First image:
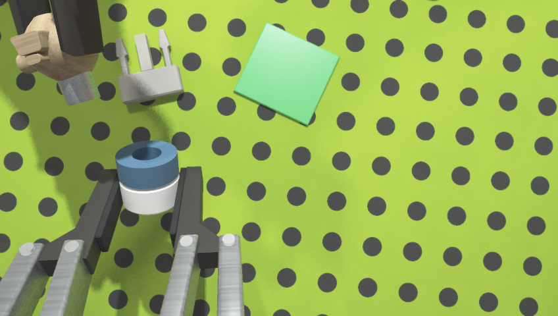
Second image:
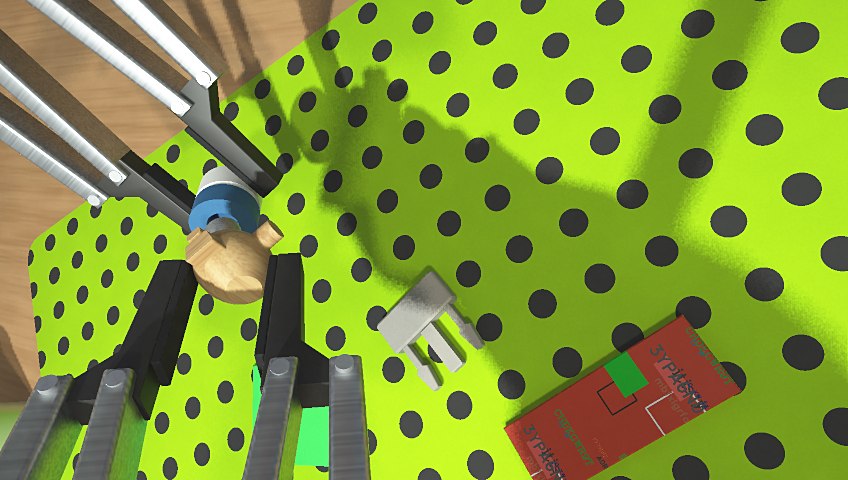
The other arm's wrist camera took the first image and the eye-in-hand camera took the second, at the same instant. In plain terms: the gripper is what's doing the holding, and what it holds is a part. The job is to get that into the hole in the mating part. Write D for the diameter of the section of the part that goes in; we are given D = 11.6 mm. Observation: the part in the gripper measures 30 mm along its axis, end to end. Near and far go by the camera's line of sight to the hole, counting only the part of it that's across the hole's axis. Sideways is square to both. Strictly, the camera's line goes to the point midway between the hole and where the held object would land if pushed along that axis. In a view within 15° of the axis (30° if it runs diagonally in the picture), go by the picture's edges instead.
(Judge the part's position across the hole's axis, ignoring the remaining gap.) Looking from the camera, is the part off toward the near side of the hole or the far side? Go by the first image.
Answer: Near side
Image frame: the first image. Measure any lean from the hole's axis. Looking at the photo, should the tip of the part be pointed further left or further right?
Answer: It should be pointed further left.
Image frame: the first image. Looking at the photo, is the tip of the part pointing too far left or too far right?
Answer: It's pointing too far right.
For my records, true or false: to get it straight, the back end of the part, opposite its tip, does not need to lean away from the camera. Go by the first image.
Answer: True
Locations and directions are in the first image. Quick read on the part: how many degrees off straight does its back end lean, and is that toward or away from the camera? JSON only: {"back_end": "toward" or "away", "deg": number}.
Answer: {"back_end": "away", "deg": 18}
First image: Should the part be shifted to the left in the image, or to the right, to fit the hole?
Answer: It should be shifted to the right.
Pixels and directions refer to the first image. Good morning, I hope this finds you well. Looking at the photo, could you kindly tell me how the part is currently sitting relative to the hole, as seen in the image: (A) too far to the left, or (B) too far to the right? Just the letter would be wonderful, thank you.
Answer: A
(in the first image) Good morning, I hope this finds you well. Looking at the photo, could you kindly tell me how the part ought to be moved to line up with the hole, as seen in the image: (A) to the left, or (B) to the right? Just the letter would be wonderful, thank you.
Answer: B
